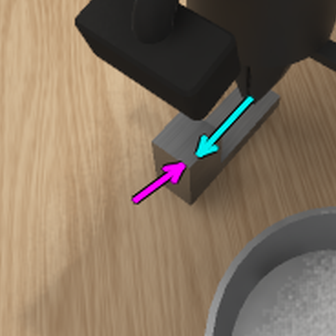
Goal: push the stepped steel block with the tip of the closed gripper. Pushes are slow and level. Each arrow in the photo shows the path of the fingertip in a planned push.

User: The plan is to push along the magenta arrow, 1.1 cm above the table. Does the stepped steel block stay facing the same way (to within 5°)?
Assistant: Yes
